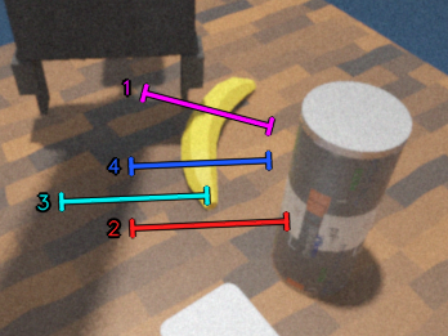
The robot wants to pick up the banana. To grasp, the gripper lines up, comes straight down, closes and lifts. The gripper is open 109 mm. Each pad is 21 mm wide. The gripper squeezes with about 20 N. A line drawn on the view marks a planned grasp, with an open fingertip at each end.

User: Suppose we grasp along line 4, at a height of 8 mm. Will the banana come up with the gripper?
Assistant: Yes
